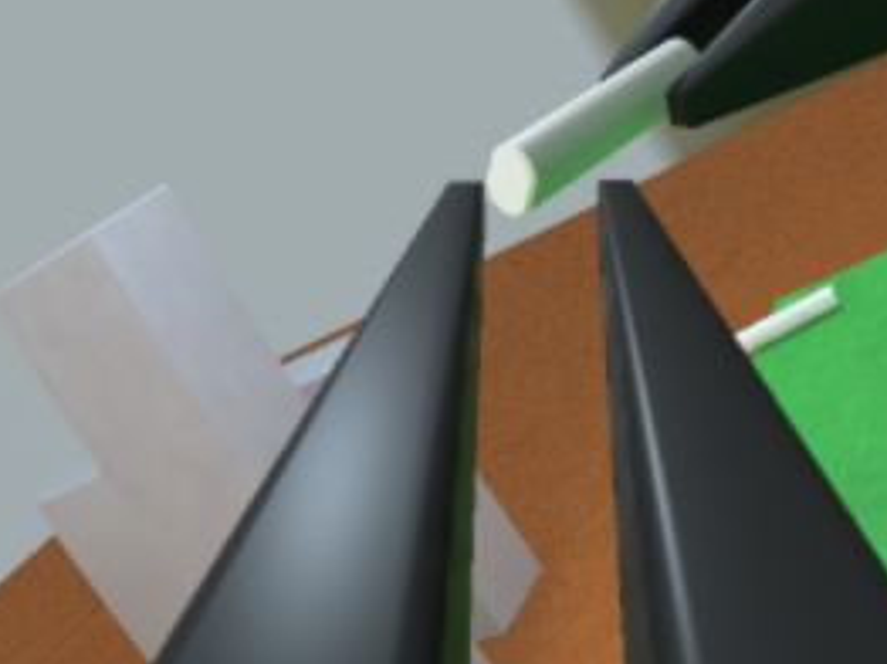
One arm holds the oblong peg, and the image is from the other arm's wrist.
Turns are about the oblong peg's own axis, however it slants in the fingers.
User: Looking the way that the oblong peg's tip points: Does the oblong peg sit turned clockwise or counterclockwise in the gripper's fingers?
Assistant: Counterclockwise
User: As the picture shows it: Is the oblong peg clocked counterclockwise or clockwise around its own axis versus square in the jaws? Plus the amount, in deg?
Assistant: Clockwise, 26.3 degrees
